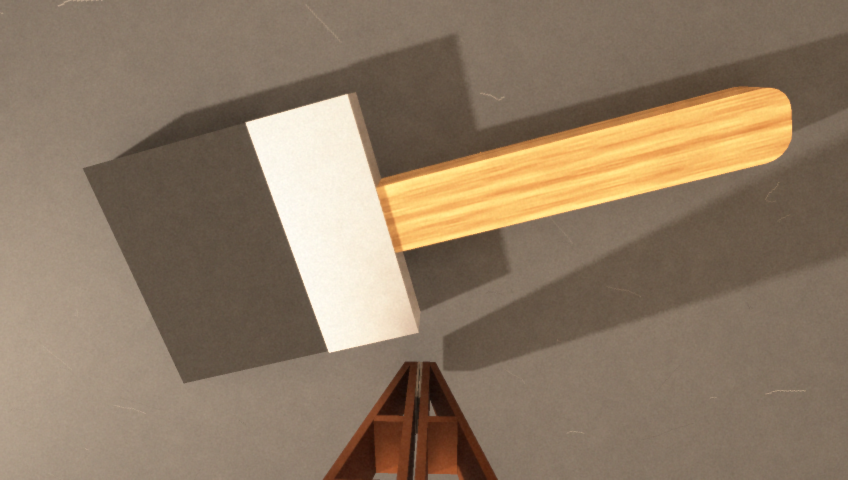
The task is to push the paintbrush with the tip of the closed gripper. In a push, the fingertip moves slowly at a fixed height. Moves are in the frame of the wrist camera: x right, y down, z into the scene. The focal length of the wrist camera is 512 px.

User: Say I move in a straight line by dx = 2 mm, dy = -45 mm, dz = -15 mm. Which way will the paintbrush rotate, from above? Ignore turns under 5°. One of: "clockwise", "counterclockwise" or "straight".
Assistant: counterclockwise
